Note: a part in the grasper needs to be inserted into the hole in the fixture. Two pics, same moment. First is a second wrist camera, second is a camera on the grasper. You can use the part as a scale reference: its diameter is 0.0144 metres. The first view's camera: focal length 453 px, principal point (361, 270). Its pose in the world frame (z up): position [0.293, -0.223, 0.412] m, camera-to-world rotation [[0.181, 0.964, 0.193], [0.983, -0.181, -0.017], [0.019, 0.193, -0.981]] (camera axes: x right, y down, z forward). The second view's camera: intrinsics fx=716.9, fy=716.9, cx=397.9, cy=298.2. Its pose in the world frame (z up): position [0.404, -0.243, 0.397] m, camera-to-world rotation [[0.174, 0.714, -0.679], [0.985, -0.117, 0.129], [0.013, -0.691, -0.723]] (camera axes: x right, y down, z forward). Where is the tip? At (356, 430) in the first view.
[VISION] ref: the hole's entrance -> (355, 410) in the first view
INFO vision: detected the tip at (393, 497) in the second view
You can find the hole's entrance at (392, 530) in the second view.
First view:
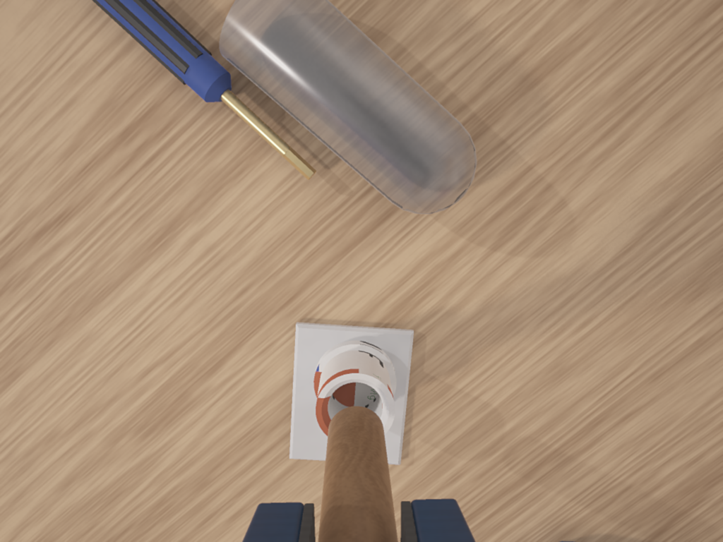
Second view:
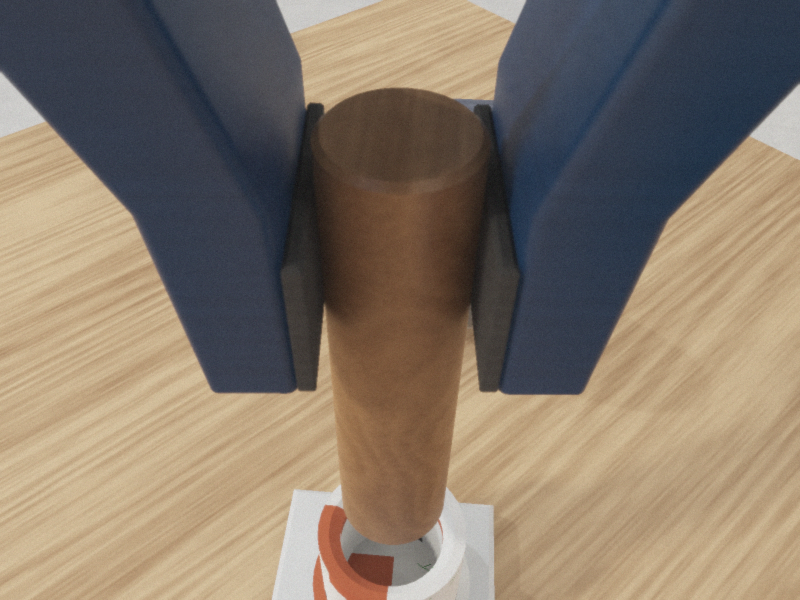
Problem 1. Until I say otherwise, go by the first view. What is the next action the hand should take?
It's lined up and straight, so push it straight in.
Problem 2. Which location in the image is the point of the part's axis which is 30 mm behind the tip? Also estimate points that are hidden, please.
(357, 514)
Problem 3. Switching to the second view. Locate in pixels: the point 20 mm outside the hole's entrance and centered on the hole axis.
(393, 460)
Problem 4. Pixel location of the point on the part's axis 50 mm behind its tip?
(398, 233)
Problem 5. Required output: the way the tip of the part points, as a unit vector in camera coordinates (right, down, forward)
[-0.02, 0.68, 0.73]
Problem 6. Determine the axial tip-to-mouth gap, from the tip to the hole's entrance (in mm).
10 mm
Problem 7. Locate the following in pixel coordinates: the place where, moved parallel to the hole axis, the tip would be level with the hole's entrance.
(392, 530)
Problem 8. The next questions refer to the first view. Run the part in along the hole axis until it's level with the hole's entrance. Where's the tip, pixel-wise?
(355, 410)
